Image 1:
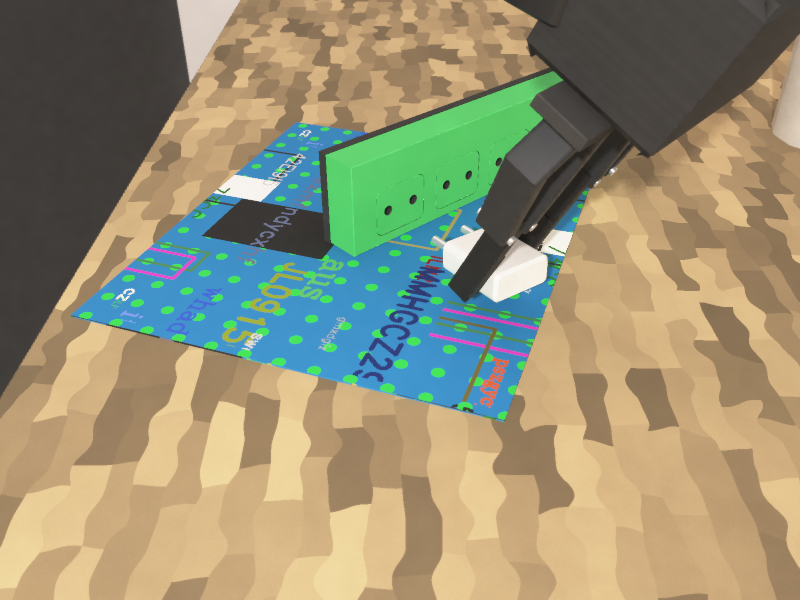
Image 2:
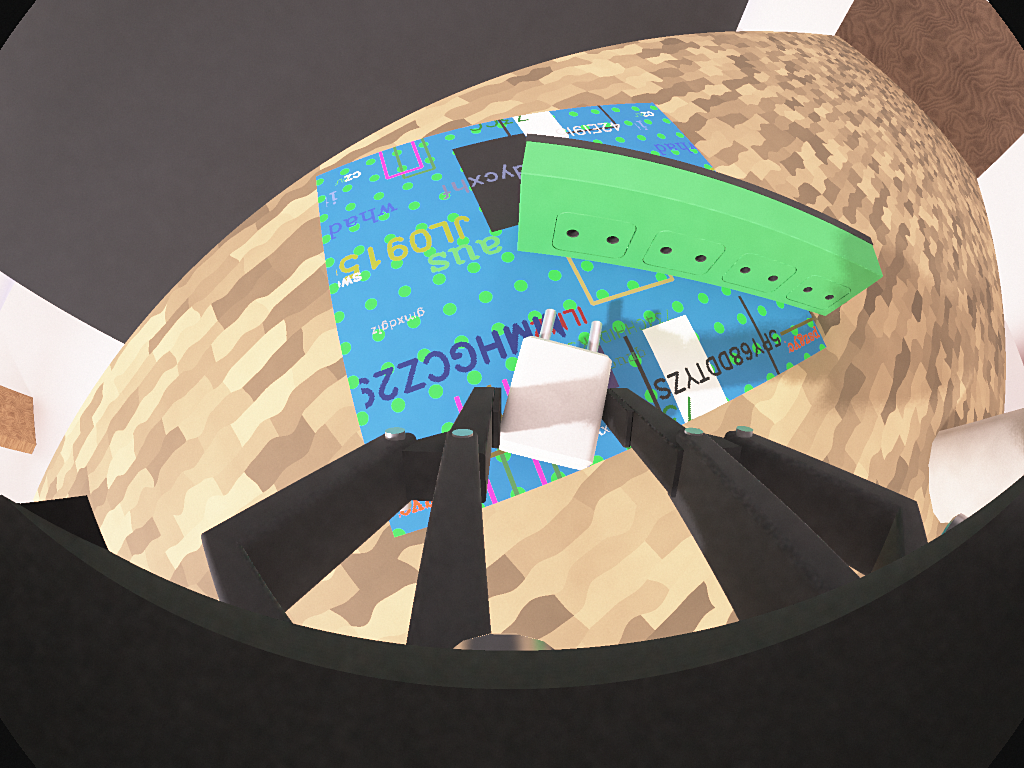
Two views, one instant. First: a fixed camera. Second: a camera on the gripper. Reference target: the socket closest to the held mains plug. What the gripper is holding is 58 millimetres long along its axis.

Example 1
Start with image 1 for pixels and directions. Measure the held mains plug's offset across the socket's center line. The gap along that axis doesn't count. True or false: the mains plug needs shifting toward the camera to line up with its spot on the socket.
False
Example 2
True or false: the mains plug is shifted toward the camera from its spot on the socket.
True
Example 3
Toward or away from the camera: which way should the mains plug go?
Away from the camera
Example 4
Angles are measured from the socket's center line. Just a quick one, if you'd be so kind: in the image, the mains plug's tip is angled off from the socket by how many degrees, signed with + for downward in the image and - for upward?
-3°
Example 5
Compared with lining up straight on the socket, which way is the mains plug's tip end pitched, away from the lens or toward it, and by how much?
Away from the lens, 7°
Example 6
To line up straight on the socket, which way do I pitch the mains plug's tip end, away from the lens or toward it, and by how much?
Toward the lens, 7°
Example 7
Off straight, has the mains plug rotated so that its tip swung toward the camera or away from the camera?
Away from the camera
